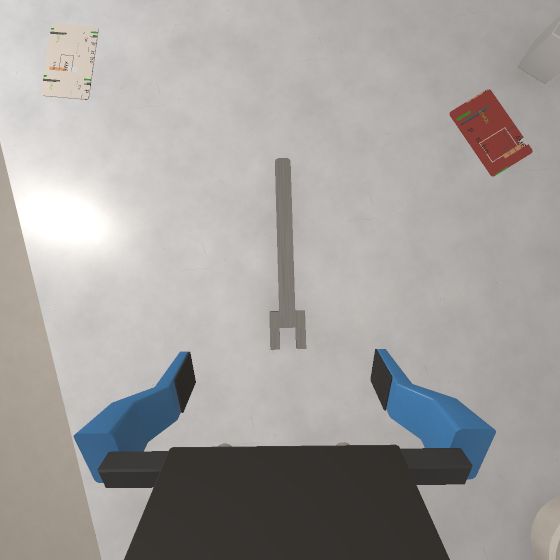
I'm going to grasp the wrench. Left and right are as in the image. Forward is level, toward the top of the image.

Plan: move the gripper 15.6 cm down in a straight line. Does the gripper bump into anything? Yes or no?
Yes
